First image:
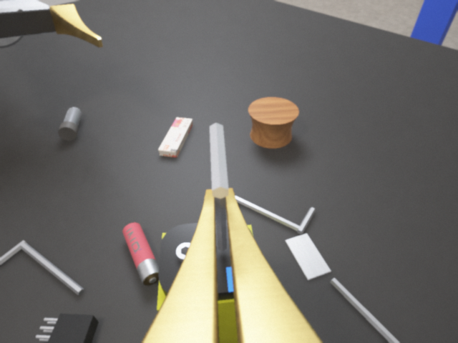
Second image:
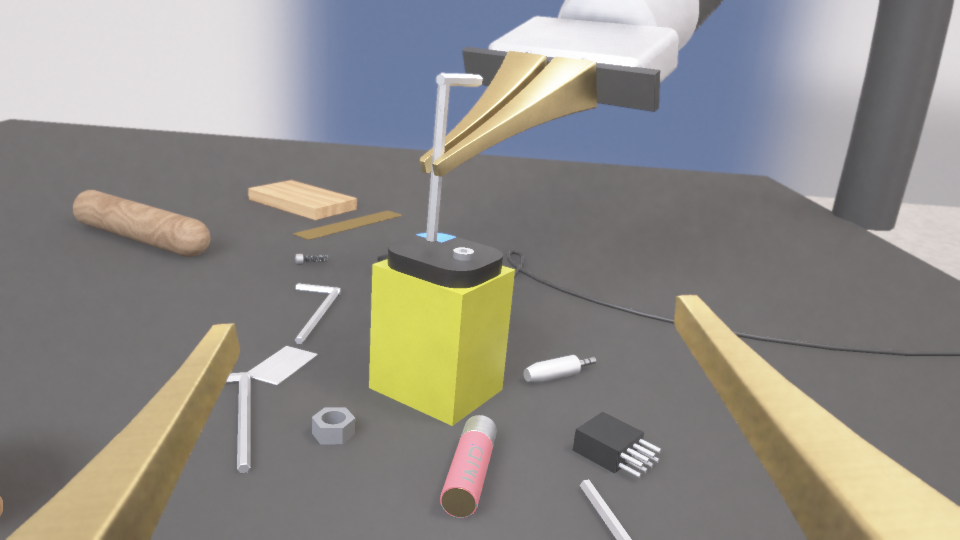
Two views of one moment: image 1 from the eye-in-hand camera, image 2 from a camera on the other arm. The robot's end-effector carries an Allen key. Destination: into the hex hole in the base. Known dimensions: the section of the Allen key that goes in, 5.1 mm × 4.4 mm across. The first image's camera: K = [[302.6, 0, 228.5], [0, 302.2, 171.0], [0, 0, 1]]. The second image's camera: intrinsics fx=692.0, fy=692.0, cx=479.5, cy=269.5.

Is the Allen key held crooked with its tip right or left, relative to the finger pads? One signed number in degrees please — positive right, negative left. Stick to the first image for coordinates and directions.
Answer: 0
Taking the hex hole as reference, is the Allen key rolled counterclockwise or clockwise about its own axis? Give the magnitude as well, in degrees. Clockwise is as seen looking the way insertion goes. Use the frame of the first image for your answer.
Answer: Clockwise, 2°
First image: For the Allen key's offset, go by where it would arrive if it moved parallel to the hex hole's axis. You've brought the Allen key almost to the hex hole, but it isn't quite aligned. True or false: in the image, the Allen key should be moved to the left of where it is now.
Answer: True
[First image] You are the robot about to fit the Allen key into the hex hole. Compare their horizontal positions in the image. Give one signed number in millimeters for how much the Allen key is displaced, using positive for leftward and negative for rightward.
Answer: -18.4 mm
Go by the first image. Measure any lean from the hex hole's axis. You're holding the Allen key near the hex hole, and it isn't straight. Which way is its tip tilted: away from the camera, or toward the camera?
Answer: away
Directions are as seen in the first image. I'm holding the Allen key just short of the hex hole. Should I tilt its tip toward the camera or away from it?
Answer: Toward the camera.
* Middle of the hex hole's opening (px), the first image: (185,250)
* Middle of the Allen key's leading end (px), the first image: (222,246)
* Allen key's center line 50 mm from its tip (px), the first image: (219,179)
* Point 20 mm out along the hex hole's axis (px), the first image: (180,226)
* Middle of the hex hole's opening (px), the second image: (463,250)
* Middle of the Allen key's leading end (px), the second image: (431,240)
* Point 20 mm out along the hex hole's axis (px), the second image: (467,208)
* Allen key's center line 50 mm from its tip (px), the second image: (440,132)
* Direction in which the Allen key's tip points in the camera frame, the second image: [-0.10, 0.94, 0.31]
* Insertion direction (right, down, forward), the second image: [-0.08, 0.93, 0.35]
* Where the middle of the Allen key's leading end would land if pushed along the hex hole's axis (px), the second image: (431,241)
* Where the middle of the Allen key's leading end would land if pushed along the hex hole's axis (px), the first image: (222,247)
